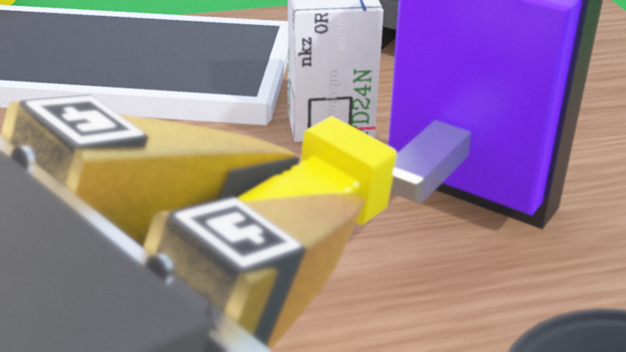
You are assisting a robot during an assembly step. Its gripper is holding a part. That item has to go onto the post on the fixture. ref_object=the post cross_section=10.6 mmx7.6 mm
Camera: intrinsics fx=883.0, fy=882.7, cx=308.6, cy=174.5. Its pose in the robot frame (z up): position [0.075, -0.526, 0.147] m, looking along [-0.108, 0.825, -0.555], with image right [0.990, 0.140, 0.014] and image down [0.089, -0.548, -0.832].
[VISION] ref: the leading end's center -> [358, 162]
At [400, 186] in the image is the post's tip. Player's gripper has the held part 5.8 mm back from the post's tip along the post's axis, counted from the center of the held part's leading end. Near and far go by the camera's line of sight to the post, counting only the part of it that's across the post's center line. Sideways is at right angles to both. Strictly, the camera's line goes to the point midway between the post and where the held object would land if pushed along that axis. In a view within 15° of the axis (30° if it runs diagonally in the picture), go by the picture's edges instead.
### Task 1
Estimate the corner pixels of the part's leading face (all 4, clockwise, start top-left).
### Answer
[330, 114], [398, 150], [387, 209], [322, 172]
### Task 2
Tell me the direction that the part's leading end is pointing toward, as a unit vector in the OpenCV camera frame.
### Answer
[0.65, -0.40, 0.65]
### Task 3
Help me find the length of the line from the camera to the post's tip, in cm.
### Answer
21.6 cm
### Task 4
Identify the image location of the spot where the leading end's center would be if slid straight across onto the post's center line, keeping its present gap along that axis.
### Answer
[388, 197]
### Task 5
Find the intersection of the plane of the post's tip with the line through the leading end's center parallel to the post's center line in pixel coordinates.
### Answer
[371, 151]
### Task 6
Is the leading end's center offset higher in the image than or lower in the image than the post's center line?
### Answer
higher
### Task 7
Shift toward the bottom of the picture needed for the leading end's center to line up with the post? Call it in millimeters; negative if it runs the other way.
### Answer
11.1
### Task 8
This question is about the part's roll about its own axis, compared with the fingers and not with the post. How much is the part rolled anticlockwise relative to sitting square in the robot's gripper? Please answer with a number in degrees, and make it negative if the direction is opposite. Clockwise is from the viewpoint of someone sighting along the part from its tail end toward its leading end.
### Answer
4
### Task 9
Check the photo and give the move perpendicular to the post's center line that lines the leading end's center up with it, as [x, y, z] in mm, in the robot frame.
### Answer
[7.8, -3.8, -6.9]
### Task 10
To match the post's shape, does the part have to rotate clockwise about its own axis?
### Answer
no
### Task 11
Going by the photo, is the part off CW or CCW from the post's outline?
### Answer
It's off 5° CW.
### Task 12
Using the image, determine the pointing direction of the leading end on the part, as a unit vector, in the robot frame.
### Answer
[0.53, 0.85, -0.02]
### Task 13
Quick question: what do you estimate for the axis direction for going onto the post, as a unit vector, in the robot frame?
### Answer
[0.44, 0.90, 0.00]
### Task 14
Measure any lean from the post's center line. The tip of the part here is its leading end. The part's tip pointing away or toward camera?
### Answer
toward
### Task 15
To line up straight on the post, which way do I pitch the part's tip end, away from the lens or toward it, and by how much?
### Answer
Away from the lens, 3°
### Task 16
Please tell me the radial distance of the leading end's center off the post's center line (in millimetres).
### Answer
11.1
